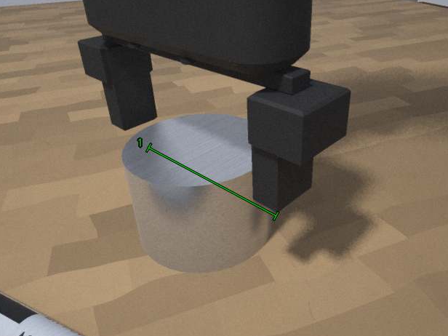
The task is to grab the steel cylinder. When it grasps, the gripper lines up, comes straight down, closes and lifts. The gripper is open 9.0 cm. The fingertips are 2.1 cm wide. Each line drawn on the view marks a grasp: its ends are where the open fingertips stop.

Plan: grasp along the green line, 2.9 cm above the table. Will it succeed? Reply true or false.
true
